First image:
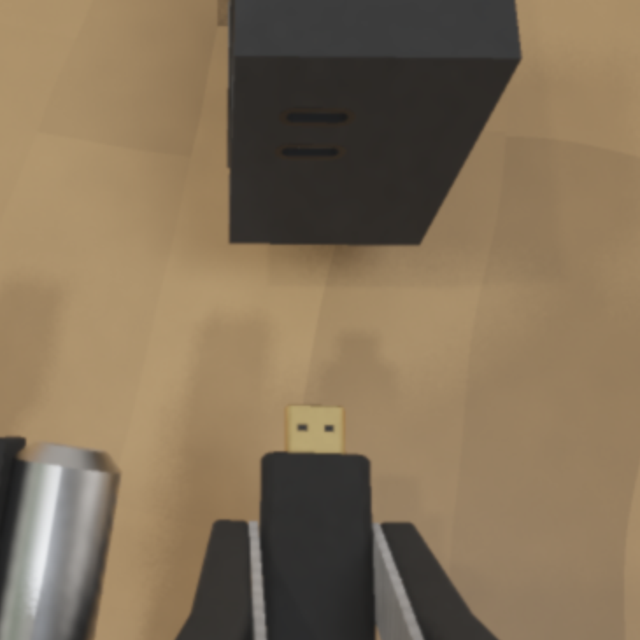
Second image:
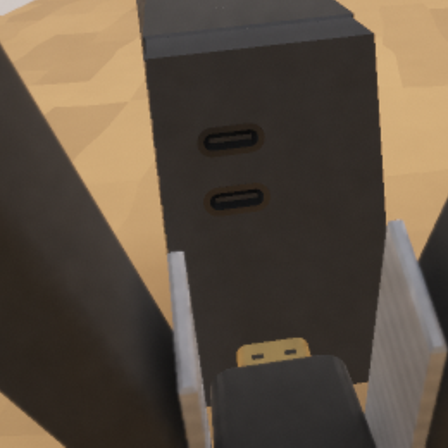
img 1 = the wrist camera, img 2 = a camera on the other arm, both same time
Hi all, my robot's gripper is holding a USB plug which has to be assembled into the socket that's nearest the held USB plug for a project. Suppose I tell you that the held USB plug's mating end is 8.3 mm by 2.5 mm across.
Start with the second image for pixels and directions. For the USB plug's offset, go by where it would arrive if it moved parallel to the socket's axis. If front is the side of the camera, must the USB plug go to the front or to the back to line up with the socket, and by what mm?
To the front, 3.4 mm.
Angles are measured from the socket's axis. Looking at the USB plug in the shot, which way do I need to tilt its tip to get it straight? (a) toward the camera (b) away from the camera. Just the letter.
a
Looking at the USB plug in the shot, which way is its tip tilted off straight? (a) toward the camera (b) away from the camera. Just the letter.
b
